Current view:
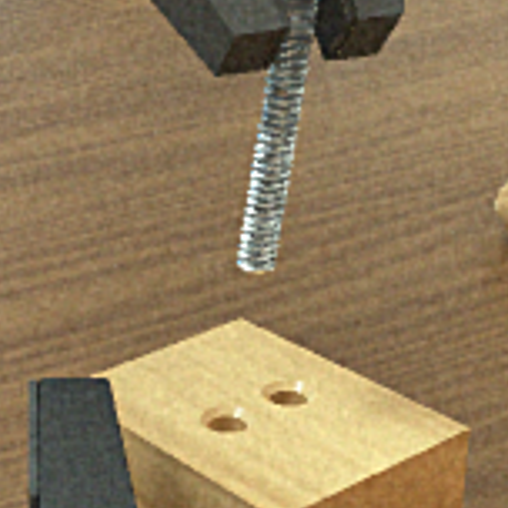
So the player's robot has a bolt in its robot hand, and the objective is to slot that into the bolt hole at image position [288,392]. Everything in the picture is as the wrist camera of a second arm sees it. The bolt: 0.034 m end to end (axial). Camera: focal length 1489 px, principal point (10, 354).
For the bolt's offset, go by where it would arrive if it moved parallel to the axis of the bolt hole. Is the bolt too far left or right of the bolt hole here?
left
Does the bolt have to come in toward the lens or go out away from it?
out
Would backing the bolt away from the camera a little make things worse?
No
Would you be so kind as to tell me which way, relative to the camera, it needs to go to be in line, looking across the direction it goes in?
Away from the camera
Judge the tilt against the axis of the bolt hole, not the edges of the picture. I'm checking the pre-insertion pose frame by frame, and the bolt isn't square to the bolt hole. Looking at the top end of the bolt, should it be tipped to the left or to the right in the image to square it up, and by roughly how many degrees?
To the left, about 7.5°
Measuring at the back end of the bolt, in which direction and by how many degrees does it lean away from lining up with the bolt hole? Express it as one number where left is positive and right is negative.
-7.5°
